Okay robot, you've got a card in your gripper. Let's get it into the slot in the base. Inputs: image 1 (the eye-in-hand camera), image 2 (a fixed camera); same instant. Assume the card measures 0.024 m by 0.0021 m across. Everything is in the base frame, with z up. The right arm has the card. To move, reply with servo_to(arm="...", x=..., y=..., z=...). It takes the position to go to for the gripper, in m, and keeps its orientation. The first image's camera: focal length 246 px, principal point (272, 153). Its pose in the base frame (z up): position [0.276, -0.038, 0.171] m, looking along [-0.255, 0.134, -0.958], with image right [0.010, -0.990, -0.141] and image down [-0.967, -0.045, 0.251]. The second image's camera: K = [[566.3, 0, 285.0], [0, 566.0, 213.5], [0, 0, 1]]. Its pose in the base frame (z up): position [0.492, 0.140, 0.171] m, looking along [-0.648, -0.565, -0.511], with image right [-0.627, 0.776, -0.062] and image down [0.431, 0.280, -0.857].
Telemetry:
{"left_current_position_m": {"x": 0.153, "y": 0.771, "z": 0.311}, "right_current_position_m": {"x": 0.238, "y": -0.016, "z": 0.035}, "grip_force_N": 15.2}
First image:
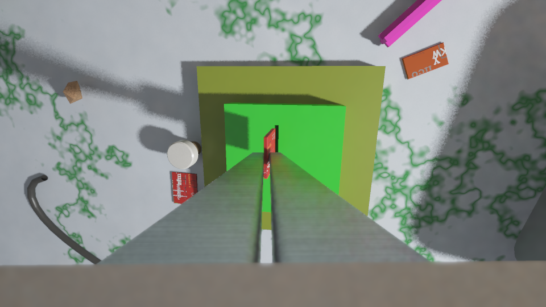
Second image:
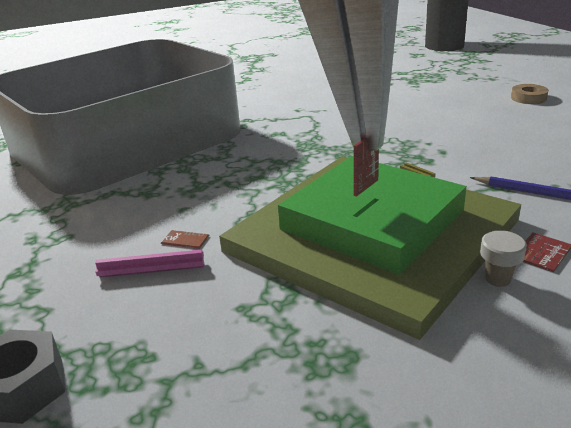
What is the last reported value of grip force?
15.2 N
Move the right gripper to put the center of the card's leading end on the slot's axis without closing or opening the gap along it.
servo_to(arm="right", x=0.238, y=-0.016, z=0.035)
